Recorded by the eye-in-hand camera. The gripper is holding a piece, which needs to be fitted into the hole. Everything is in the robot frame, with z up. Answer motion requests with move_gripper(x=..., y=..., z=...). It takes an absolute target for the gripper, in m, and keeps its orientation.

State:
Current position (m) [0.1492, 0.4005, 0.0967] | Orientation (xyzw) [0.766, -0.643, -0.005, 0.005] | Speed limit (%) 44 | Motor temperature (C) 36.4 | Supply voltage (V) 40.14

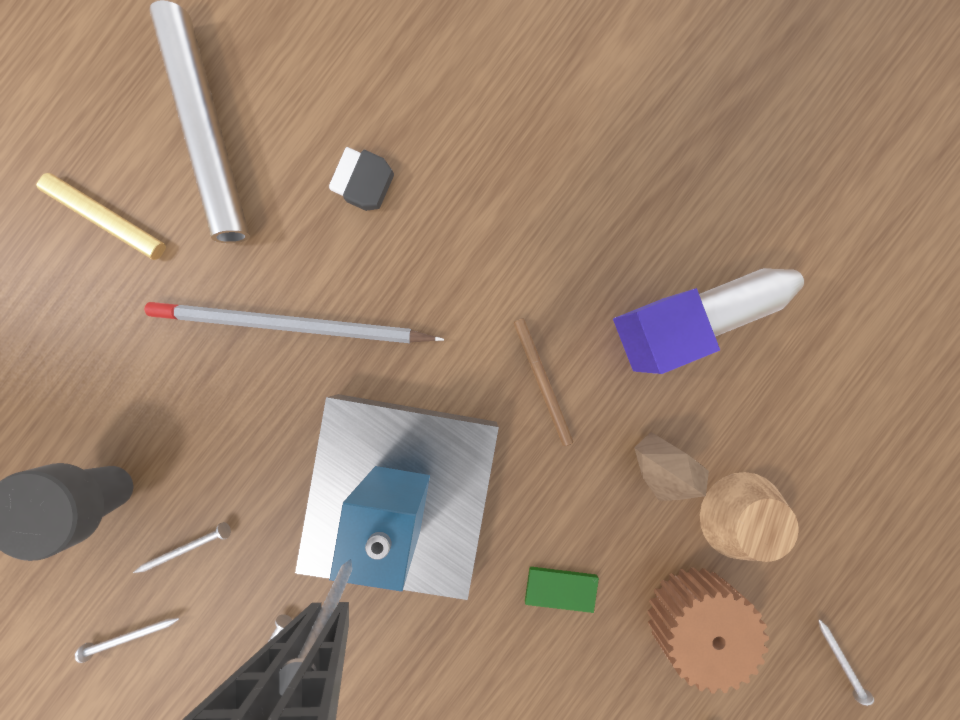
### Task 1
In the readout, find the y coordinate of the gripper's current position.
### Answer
0.4005 m
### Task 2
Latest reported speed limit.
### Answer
44%
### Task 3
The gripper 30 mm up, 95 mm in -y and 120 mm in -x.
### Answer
move_gripper(x=0.0292, y=0.3055, z=0.1267)
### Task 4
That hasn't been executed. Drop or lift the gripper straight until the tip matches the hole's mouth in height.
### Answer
move_gripper(x=0.1492, y=0.4005, z=0.0938)
